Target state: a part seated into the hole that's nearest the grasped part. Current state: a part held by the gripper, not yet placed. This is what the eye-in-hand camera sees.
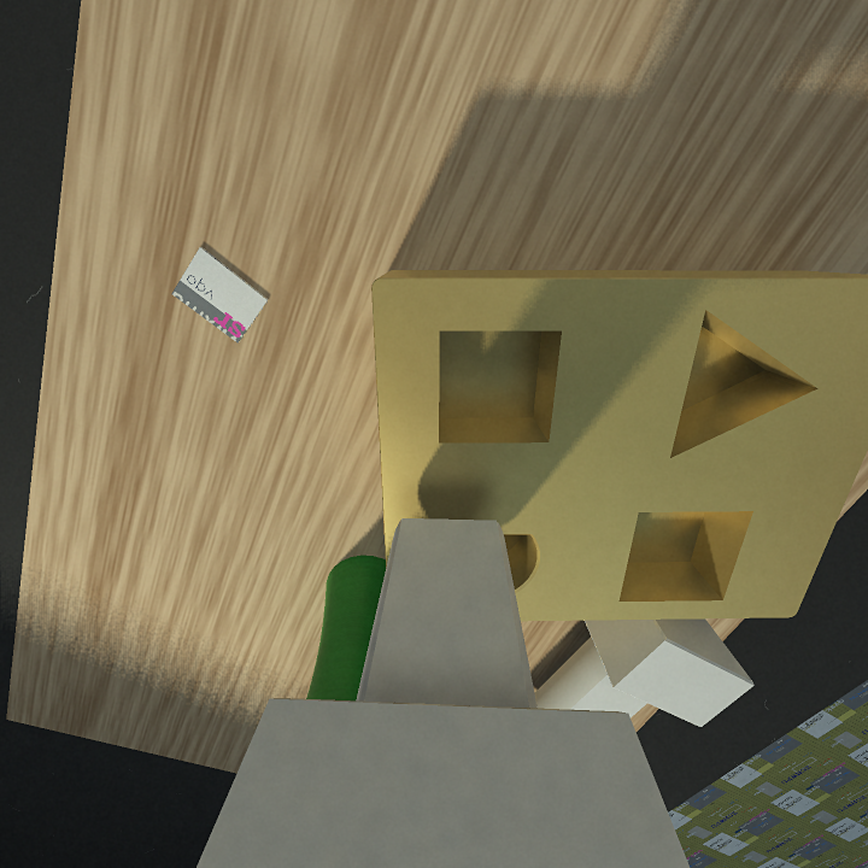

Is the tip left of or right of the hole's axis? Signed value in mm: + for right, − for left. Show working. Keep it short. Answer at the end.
Tip at (448,547), hole at (486,560)
Gap along the axis ≈ 14.2 mm
Pushed straight in, it lands at (446,524)
Its miss has a component of 34.3 px left
Scale that way ≈ 2.49 px/mm
Offset = 34.3 / 2.49 = 13.8 mm
Final answer: -13.8

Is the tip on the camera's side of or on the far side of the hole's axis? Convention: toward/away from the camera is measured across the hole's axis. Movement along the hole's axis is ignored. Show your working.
Tip at (448,547), hole at (486,560)
Gap along the axis ≈ 14.2 mm
Pushed straight in, it lands at (446,524)
Its miss has a component of 41.4 px towards the camera
Scale that way ≈ 2.04 px/mm
Offset = 41.4 / 2.04 = 20.3 mm
Final answer: camera's side

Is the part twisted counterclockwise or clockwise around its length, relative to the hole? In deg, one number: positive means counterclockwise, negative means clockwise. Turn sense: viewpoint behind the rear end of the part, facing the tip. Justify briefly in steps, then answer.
Across its tip, its midline runs from (393,545) to (504,548)
Matched to the hole, that would run from (393,545) to (504,548)
So it's rolled about 0°
Final answer: 0

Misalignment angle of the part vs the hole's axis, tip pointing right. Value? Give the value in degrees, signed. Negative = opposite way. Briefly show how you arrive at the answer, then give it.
Tip at (448,547)
50 mm back along its center line: (446,662)
If it were straight, that would be at (458,670)
The difference has a component of 10.2 px left
At about 3.9 px/mm, that's 10.2 / 3.9 = 2.6 mm
Its rear end leans asin(2.6 / 50) = 3° that way, so its tip points right
Final answer: 3

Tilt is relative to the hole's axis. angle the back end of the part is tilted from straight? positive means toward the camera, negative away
+3°

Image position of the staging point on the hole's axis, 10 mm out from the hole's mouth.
(490,577)

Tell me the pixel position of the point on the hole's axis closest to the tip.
(491,585)
